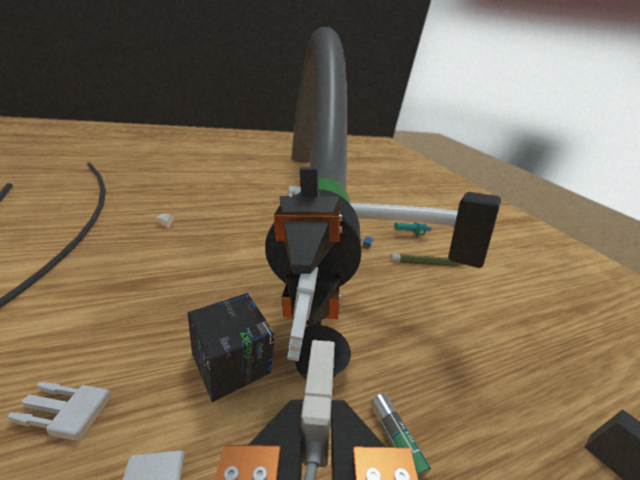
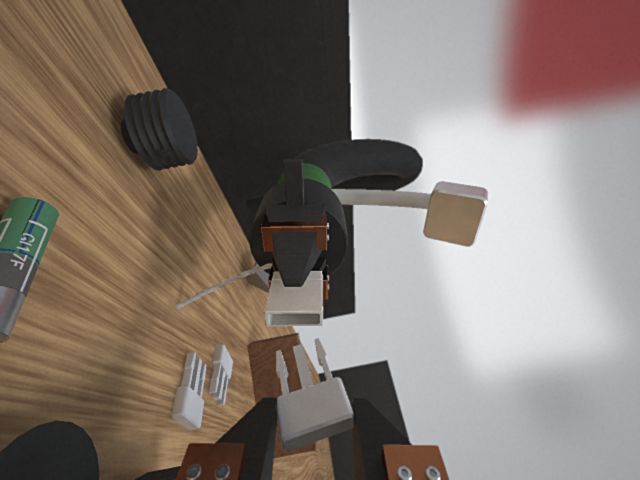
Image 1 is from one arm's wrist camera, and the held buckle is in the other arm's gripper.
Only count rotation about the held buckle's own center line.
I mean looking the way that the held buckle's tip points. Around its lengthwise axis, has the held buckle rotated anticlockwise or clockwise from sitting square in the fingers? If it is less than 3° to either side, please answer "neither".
Anticlockwise
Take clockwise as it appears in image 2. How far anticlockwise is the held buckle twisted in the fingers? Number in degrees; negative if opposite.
11
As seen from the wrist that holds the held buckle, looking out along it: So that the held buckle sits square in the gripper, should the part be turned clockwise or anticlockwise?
Clockwise
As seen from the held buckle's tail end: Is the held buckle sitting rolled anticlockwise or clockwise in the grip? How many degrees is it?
Anticlockwise, 11°
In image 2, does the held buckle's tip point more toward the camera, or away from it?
Away
